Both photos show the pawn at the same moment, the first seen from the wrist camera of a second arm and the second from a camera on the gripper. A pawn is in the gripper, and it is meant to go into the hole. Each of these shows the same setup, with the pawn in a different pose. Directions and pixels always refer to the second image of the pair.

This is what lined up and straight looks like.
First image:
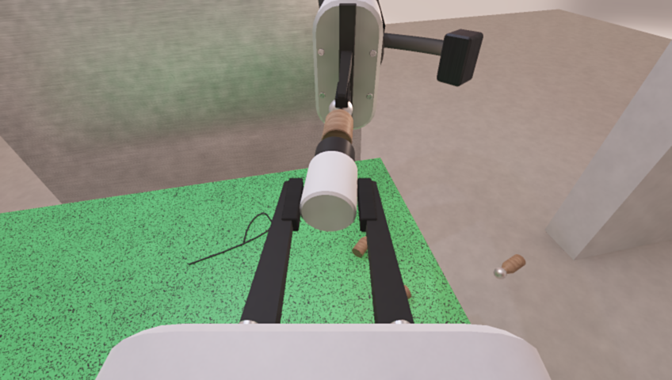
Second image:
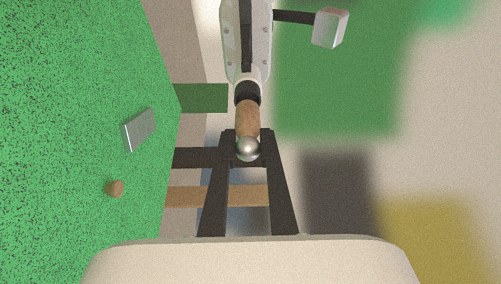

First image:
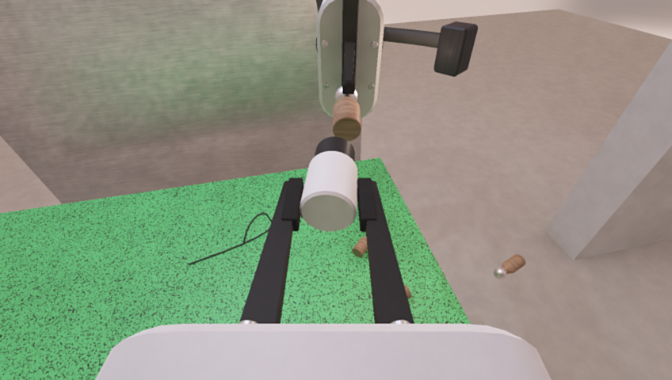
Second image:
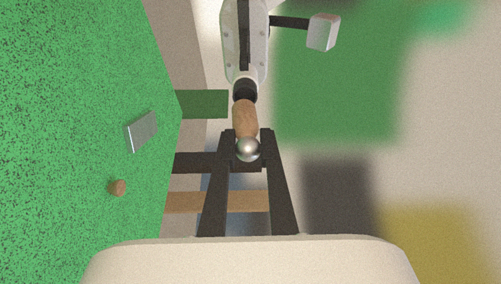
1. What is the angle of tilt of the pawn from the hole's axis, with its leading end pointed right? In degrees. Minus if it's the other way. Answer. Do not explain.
-4.4
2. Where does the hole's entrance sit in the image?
[245, 97]
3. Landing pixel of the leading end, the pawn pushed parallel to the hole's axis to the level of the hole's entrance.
[243, 91]
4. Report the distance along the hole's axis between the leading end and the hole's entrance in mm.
26 mm

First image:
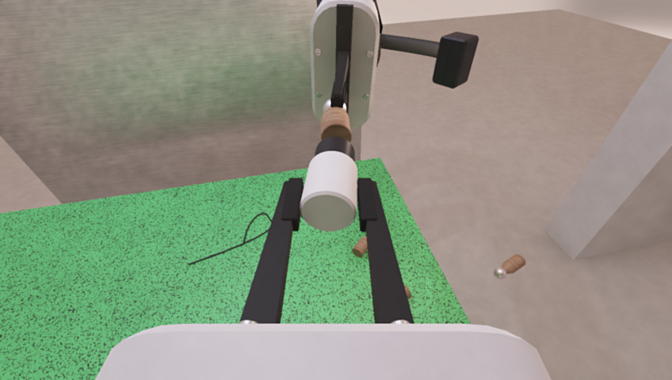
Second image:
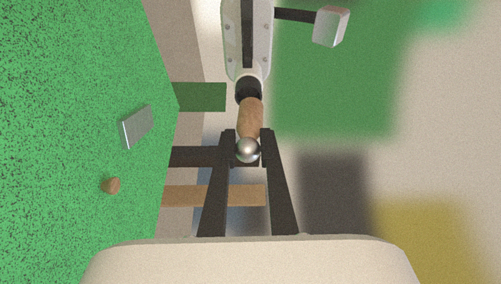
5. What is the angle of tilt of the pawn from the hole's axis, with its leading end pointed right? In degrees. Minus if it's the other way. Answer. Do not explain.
+4.2
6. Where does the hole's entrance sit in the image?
[248, 97]
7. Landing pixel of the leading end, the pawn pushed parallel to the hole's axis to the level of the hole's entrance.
[251, 97]
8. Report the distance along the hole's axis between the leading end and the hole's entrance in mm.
12 mm
